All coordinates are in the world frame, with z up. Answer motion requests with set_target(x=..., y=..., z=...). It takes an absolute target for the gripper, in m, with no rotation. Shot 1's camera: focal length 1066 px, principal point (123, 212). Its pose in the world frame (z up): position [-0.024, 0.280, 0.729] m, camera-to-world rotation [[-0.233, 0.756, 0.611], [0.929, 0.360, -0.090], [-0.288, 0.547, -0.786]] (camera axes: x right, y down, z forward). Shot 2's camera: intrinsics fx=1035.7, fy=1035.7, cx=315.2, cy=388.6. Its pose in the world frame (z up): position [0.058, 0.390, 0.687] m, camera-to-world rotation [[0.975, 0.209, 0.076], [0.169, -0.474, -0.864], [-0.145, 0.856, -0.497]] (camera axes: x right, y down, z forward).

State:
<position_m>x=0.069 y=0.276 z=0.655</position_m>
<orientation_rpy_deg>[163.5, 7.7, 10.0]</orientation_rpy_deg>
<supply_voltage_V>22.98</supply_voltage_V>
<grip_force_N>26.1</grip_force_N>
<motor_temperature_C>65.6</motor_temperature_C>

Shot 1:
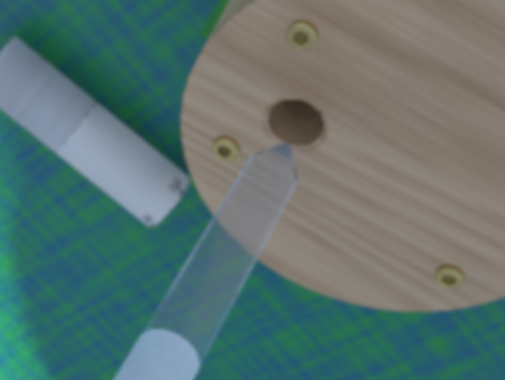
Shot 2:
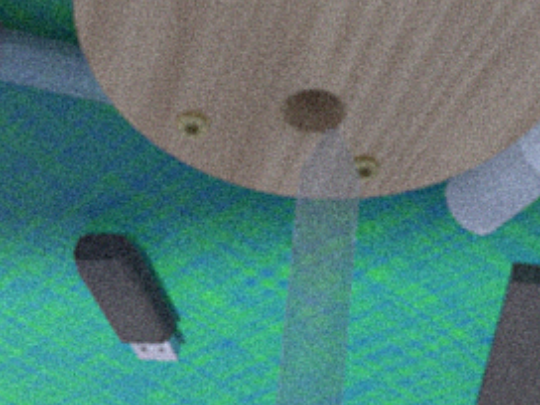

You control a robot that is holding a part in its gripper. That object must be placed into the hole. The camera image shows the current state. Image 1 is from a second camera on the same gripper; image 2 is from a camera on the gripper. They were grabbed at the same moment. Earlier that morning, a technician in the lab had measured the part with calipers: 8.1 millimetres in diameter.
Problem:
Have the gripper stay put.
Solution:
set_target(x=0.069, y=0.276, z=0.655)
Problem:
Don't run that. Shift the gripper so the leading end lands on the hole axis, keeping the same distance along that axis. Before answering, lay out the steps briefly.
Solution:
Now at x=0.069 y=0.276 z=0.655
Move by x=-0.003 y=0.000 z=0.000
x: 0.069 - 0.003 = 0.066
y: 0.276 + 0.000 = 0.276
z: 0.655 + 0.000 = 0.655
Final answer: set_target(x=0.066, y=0.276, z=0.655)
